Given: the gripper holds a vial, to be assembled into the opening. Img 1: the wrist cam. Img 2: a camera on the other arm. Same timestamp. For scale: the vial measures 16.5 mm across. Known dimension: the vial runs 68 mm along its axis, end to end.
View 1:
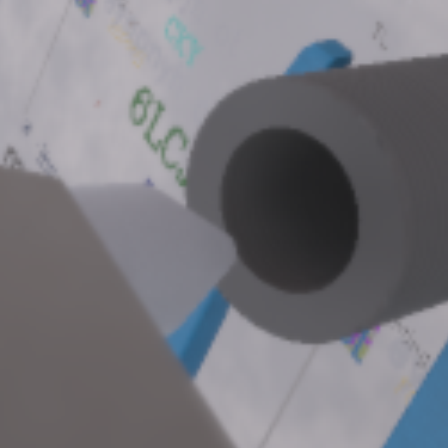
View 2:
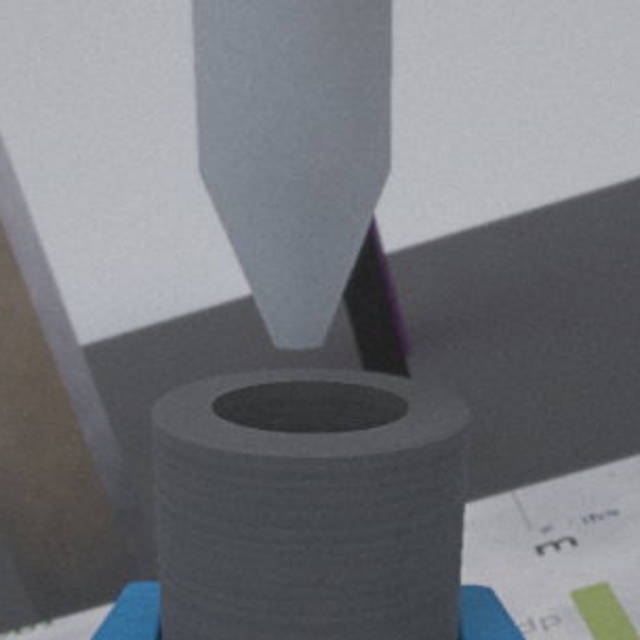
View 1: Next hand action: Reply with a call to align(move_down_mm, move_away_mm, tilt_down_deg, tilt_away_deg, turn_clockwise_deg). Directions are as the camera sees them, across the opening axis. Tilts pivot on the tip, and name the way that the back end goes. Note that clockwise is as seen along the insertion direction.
align(-2.7, -5.1, 4, 3, 0)
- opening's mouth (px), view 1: [286, 209]
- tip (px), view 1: [221, 251]
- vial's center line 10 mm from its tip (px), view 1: [165, 257]
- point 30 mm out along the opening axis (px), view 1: [107, 252]
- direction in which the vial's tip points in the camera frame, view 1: [0.73, 0.07, 0.69]
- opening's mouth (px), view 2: [310, 405]
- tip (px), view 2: [298, 346]
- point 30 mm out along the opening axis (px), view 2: [312, 65]
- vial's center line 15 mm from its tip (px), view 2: [295, 168]
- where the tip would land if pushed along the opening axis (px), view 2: [298, 421]
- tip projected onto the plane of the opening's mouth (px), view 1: [259, 241]

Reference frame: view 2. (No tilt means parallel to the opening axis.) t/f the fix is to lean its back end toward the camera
true

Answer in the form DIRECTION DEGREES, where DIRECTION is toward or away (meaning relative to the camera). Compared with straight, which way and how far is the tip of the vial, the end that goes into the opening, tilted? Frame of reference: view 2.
toward 5

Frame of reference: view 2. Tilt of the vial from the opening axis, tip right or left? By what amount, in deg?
right, 1°

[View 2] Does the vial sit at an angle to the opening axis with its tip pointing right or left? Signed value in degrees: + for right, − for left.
+1

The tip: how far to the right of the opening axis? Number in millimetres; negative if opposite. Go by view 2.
-1.1
